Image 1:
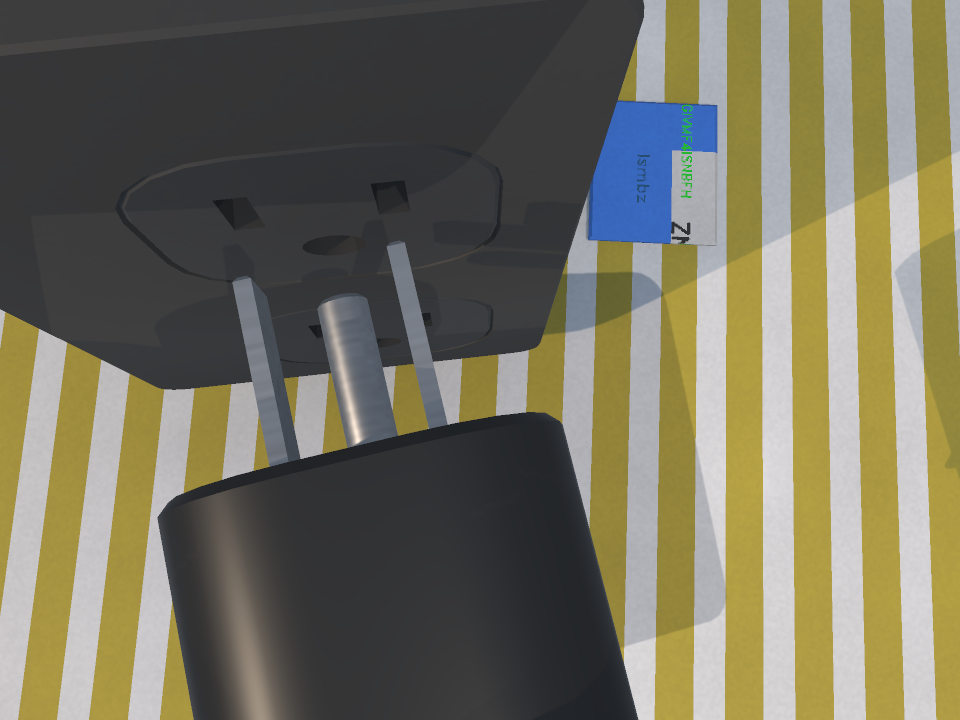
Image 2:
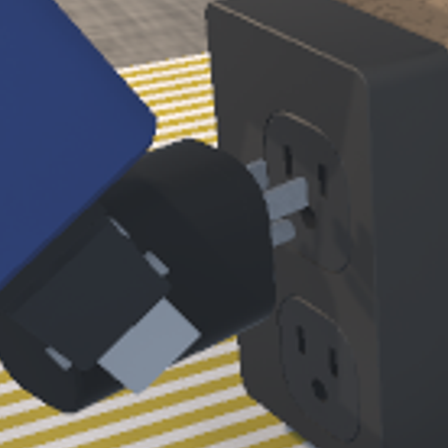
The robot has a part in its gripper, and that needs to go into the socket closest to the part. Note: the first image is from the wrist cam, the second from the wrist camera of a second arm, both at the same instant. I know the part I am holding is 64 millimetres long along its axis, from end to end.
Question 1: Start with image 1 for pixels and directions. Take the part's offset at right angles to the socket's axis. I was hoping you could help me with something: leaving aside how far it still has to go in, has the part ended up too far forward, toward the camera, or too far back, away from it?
back
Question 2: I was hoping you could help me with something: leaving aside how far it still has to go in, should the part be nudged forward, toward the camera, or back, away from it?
forward
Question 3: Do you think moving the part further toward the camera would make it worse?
No
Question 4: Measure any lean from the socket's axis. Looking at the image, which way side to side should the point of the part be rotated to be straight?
Right
